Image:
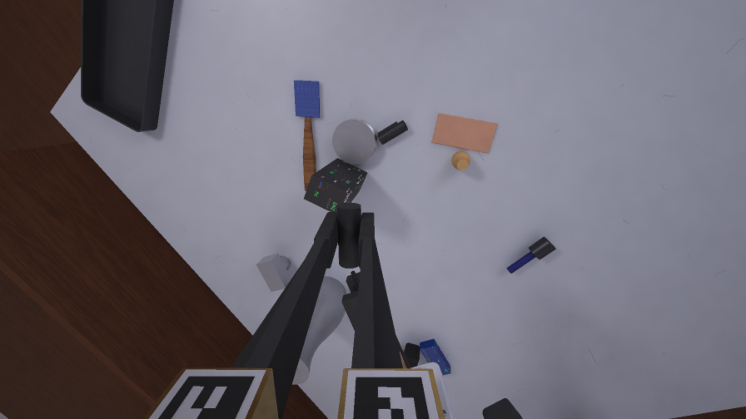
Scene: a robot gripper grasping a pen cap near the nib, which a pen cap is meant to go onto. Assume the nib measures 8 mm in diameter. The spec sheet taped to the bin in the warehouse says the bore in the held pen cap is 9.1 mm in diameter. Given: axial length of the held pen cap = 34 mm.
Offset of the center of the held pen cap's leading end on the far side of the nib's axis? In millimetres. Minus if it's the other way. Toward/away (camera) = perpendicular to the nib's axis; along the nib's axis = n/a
1.8
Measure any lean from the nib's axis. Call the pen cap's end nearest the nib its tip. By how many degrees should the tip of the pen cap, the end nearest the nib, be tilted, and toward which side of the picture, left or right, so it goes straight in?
20° to the right
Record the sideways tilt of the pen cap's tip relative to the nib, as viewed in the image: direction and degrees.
Left, 20°
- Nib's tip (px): (352, 271)
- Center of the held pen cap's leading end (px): (350, 263)
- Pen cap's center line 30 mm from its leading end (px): (349, 212)
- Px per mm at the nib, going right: 1.8
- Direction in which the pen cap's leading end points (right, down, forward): [-0.01, 0.96, 0.29]
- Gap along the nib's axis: 4.5 mm
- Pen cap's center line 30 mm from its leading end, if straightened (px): (329, 215)
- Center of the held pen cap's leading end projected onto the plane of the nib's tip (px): (353, 270)
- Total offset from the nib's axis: 1.9 mm
